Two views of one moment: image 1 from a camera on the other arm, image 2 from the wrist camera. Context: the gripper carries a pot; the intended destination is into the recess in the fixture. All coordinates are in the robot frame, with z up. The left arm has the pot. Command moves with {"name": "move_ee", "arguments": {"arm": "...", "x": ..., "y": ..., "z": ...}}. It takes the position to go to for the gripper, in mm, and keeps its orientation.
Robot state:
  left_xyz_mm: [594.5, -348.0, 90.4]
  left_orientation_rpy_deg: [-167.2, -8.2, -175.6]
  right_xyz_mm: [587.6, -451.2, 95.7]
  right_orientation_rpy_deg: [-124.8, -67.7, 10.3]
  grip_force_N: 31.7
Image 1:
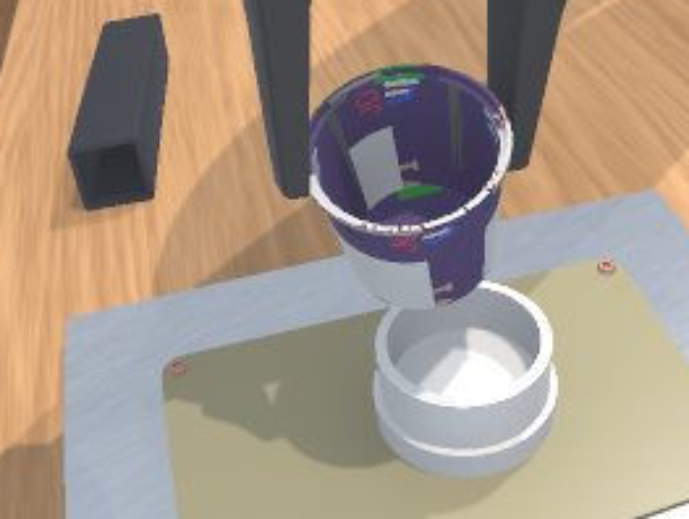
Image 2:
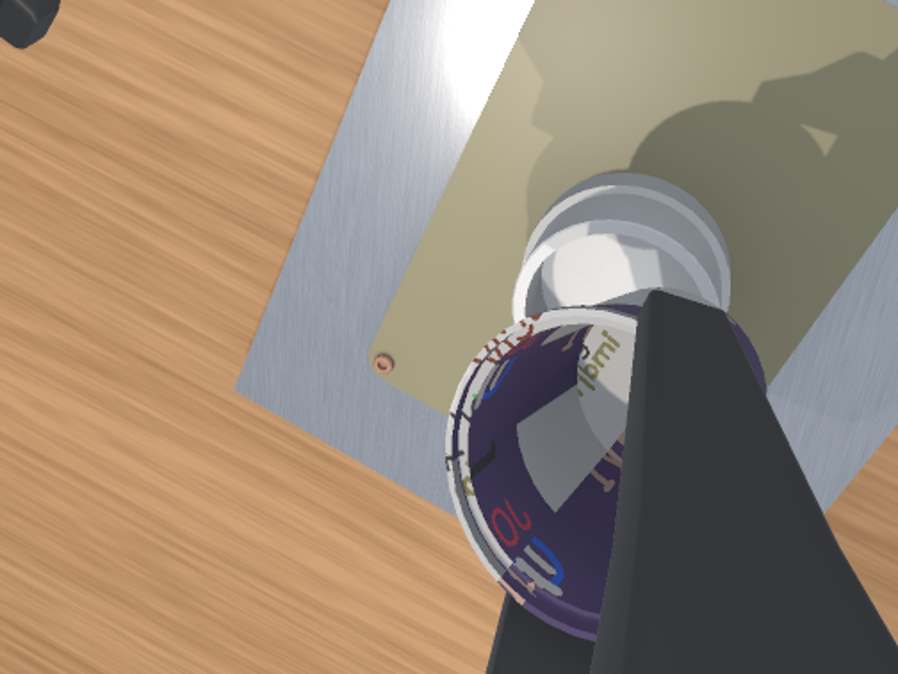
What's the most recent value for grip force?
31.7 N

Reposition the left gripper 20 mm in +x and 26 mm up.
{"name": "move_ee", "arguments": {"arm": "left", "x": 614.5, "y": -348.0, "z": 116.4}}
